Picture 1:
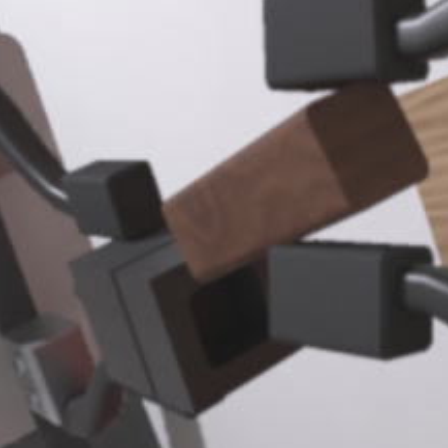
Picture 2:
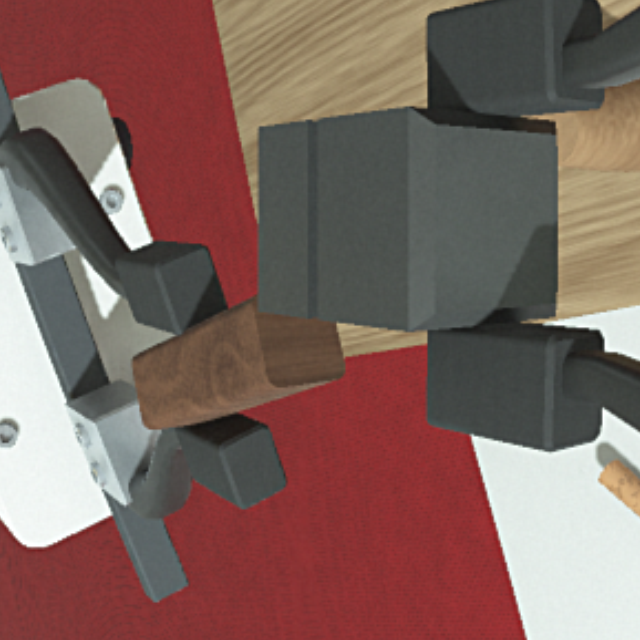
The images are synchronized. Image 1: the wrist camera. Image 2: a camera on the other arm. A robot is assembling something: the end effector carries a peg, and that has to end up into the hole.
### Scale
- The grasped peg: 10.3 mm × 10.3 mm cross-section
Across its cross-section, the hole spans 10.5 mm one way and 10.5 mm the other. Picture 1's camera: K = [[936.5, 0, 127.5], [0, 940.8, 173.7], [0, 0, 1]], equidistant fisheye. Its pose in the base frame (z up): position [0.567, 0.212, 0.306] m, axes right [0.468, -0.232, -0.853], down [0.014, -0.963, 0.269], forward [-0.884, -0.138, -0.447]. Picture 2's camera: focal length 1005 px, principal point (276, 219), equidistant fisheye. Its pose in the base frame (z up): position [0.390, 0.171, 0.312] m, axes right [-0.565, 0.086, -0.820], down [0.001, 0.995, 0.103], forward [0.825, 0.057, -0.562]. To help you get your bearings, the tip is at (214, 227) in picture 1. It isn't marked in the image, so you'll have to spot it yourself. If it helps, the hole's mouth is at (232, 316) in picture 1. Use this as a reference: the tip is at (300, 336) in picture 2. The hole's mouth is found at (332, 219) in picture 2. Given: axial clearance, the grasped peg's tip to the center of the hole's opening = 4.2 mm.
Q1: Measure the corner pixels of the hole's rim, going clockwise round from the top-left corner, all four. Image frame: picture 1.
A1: (185, 295), (252, 259), (275, 334), (211, 373)
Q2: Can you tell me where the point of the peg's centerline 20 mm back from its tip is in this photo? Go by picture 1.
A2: (303, 178)
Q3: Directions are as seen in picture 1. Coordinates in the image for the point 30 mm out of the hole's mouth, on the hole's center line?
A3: (407, 356)
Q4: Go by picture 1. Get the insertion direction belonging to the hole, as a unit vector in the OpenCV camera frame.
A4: [-0.48, -0.01, 0.88]
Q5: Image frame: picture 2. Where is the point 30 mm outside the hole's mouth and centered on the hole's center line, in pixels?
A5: (192, 219)
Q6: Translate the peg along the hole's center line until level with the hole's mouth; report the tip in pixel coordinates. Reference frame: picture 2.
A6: (323, 340)
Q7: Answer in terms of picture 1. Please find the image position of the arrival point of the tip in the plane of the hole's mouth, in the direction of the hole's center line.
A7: (194, 225)
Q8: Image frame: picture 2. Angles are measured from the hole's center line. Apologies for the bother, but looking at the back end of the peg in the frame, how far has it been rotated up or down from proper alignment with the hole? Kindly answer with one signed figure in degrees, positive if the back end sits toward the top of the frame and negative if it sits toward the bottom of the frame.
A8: -18°
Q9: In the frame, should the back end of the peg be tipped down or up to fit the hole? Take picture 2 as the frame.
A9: up
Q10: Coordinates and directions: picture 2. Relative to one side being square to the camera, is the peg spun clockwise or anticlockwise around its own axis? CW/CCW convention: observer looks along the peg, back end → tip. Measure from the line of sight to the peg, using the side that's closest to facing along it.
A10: Anticlockwise
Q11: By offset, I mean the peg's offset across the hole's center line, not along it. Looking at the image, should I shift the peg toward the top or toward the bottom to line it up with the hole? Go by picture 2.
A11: Shift it toward the top of the image.
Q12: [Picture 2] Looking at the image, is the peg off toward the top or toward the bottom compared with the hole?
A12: It's off toward the bottom of the image.
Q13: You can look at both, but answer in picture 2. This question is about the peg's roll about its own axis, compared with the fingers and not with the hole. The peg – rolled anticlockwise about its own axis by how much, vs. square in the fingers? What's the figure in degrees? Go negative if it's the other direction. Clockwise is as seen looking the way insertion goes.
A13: 19
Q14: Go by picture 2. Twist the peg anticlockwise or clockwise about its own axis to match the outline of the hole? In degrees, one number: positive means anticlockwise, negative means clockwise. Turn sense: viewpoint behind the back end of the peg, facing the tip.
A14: 2
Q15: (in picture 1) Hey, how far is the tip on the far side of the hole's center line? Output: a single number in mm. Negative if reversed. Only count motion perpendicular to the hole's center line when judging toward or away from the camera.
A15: -7.8
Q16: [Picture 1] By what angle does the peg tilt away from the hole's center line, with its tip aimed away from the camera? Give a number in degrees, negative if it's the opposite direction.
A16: 10
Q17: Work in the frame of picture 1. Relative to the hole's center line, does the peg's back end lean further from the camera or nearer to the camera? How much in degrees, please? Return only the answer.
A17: 10° nearer
